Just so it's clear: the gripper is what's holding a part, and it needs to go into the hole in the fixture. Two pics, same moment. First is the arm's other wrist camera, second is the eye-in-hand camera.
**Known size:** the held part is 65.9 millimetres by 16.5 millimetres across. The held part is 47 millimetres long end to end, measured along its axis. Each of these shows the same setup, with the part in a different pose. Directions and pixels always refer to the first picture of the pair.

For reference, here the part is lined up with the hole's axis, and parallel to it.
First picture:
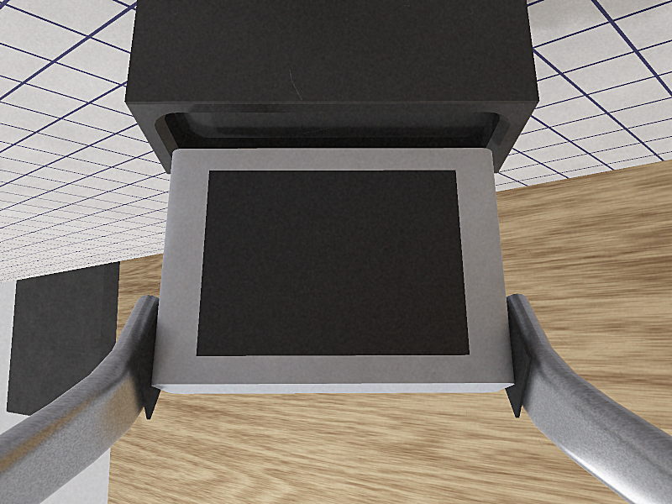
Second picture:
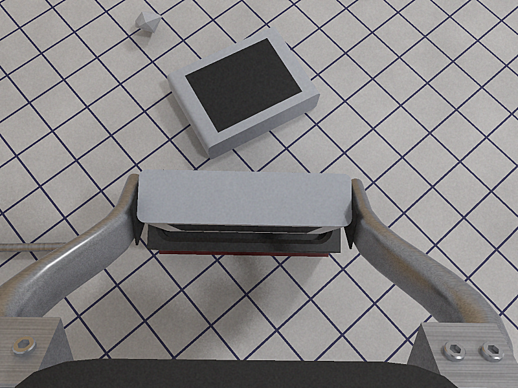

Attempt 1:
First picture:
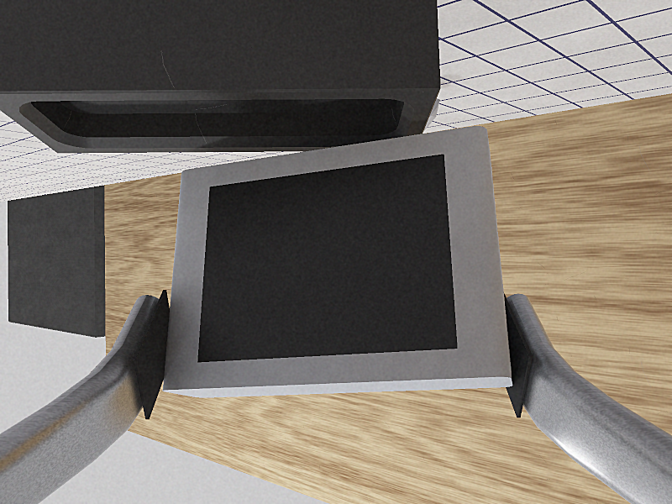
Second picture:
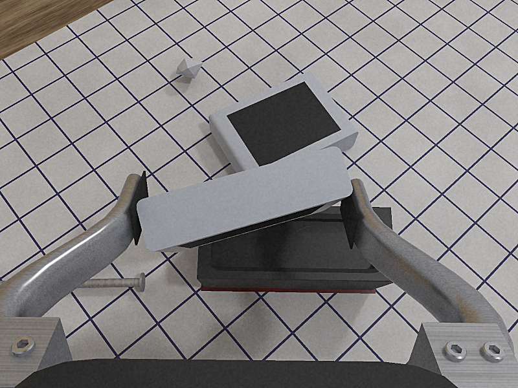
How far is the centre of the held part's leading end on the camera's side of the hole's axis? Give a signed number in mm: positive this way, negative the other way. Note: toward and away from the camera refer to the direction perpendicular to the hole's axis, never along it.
-9.1
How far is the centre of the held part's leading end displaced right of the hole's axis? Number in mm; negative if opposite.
+22.3

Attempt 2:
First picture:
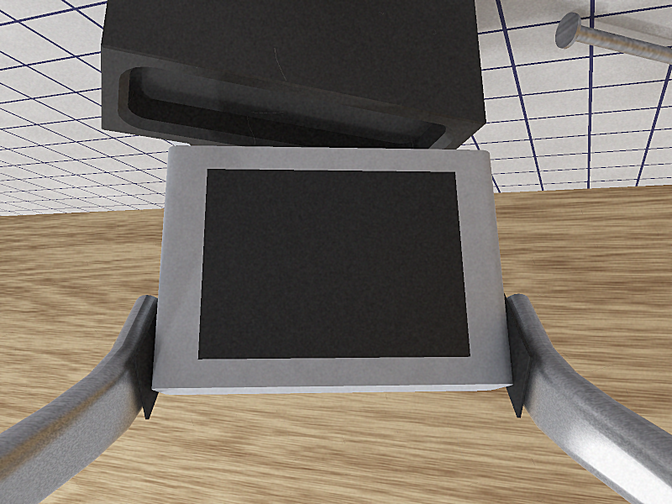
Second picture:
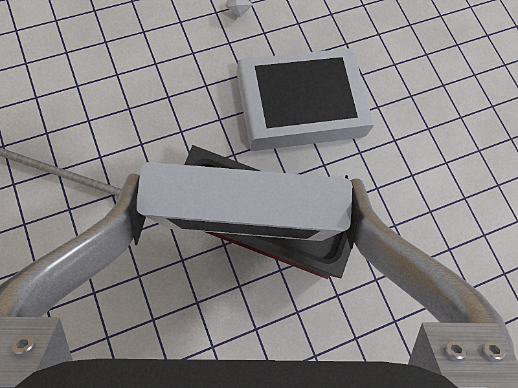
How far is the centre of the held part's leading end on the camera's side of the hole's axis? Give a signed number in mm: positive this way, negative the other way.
+3.2
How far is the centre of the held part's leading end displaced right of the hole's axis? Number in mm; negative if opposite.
+8.3

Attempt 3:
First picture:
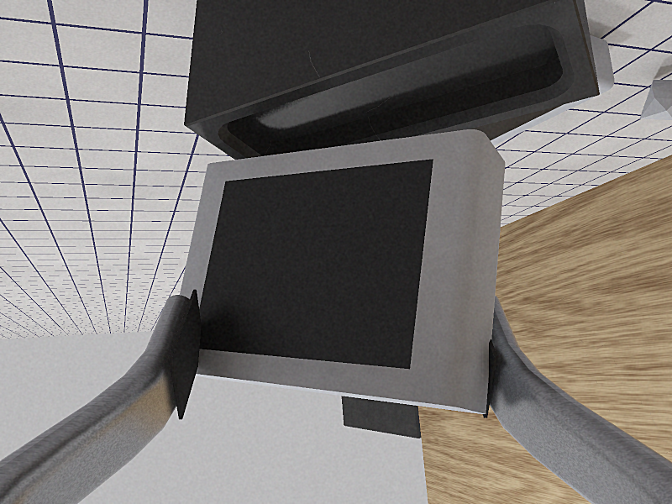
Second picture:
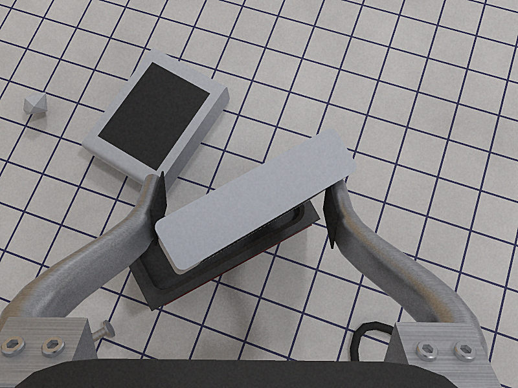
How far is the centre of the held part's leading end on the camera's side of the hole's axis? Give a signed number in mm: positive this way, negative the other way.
-5.2
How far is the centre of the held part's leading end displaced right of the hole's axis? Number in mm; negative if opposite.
-8.5
